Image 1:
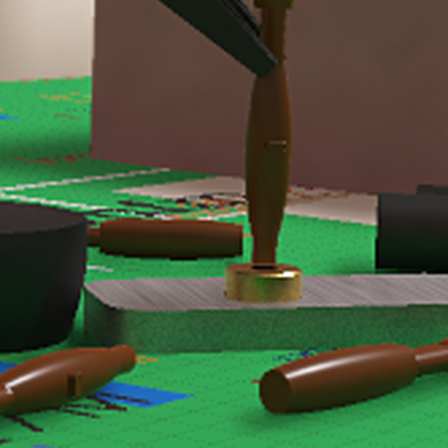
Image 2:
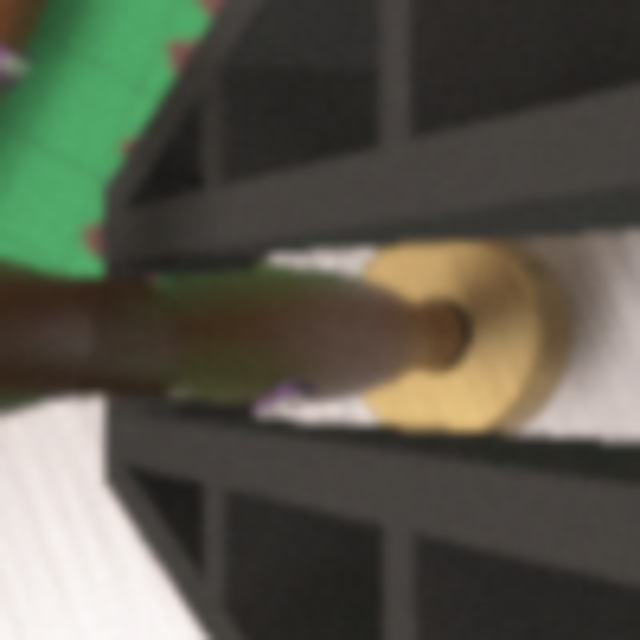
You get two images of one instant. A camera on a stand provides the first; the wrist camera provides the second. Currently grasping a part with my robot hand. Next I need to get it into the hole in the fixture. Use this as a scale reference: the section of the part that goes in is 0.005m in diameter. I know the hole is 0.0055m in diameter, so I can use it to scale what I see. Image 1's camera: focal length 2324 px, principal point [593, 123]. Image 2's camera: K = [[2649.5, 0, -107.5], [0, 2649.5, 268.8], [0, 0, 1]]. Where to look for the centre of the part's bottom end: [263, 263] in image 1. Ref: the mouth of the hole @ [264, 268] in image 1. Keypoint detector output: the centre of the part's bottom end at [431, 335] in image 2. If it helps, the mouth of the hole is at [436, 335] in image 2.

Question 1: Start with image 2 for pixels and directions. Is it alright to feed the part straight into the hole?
Yes. It's lined up and straight, so push it straight in.
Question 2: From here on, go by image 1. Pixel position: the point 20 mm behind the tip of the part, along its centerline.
[267, 163]
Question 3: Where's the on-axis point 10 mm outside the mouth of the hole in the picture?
[266, 218]
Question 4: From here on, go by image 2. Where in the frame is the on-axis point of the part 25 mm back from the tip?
[259, 336]
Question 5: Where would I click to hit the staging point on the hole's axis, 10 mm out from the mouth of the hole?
[373, 335]
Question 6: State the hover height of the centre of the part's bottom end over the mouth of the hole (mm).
1.0
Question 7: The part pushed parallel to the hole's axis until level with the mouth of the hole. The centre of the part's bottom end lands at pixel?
[437, 335]
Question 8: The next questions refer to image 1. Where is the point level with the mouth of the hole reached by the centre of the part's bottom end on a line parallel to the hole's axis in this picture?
[263, 268]
